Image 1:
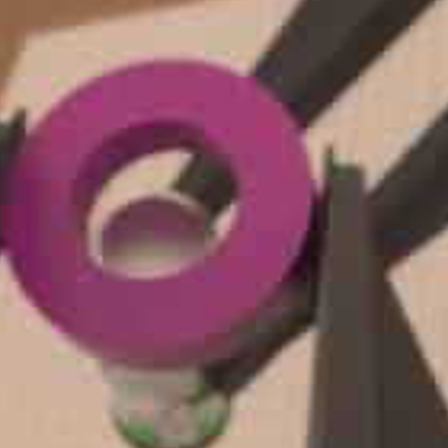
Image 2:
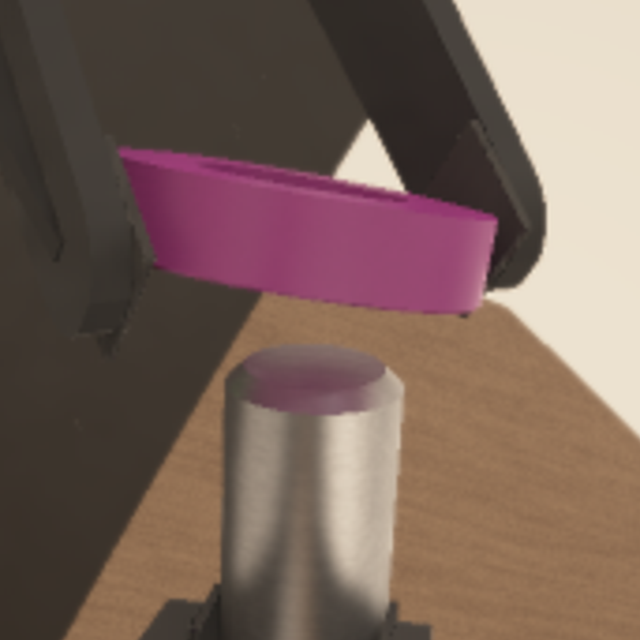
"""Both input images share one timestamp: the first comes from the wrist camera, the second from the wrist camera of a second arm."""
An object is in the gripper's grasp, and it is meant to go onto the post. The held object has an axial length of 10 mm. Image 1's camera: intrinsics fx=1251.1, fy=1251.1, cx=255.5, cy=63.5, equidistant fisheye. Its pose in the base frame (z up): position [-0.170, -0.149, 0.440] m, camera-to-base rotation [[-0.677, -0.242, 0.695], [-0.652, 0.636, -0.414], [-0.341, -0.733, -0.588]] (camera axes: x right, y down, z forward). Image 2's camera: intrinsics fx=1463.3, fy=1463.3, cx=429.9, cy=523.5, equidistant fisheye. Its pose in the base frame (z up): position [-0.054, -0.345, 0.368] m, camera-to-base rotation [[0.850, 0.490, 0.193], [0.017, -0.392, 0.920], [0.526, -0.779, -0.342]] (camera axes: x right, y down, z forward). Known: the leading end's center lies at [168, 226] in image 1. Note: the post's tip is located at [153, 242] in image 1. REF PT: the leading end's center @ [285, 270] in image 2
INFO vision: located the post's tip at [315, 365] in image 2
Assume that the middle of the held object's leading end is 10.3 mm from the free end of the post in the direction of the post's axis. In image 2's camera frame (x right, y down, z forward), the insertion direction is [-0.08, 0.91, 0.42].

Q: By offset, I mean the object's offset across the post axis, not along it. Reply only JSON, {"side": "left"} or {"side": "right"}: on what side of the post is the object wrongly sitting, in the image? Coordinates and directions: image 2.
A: {"side": "left"}
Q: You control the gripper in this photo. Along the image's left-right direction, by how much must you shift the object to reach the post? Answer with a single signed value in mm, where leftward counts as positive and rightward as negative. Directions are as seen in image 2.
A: -4 mm
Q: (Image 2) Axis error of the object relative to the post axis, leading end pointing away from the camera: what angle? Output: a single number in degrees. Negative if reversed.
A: -8
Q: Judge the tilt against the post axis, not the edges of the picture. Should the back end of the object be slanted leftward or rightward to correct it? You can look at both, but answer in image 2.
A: It should be slanted leftward.
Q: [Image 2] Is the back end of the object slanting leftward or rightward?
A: It slants rightward.
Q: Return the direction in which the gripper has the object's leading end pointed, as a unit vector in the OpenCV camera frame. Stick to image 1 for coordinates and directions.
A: [0.17, 0.51, 0.84]
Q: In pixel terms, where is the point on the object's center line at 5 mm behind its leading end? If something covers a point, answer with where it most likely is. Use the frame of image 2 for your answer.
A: [294, 223]
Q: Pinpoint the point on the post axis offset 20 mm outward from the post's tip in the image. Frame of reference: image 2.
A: [325, 182]
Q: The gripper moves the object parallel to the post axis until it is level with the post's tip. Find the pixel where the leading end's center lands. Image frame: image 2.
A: [281, 363]
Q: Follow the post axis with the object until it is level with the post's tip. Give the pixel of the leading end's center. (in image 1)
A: [171, 258]
